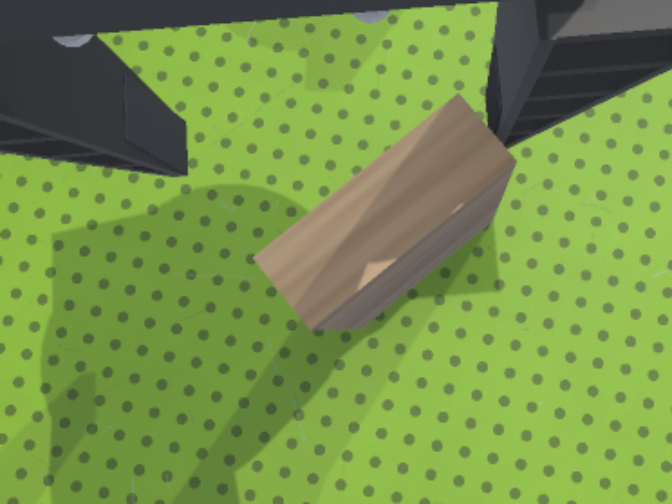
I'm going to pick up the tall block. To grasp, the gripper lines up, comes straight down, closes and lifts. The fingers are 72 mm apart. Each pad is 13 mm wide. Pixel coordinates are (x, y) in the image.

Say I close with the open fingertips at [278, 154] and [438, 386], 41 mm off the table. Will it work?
Yes.
